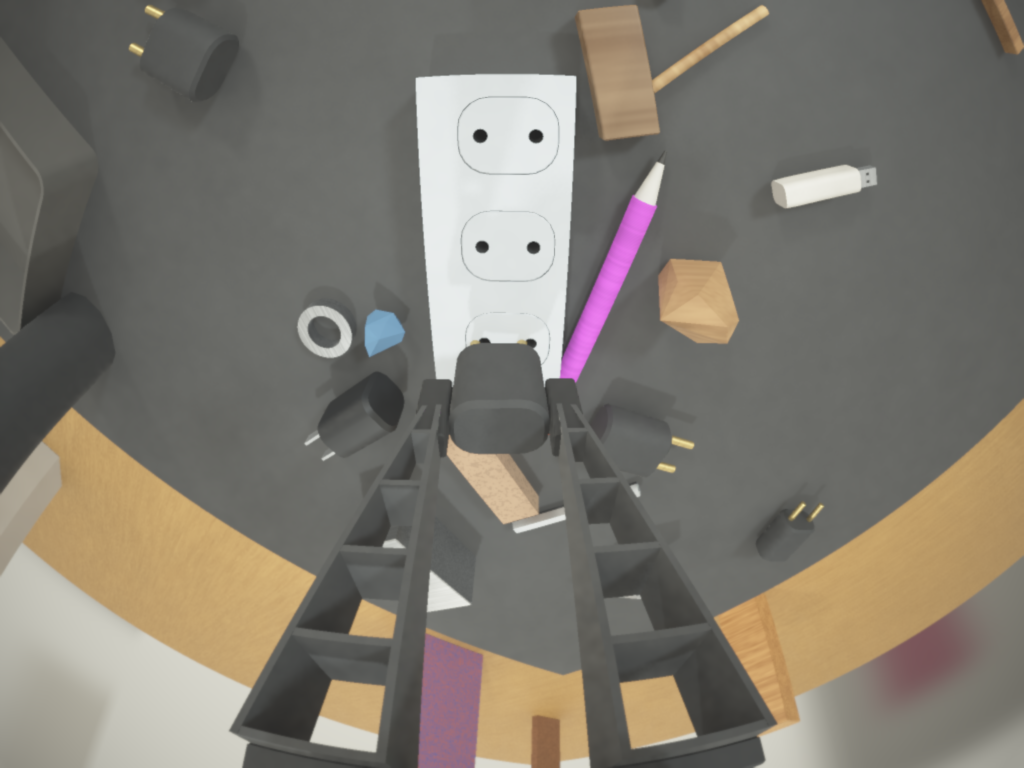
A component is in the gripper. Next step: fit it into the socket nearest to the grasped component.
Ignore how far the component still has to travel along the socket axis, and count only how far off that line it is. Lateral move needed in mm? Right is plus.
4 mm
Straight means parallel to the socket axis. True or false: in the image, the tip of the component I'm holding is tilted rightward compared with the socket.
False
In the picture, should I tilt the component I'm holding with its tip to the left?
No
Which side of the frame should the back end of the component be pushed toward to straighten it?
Left
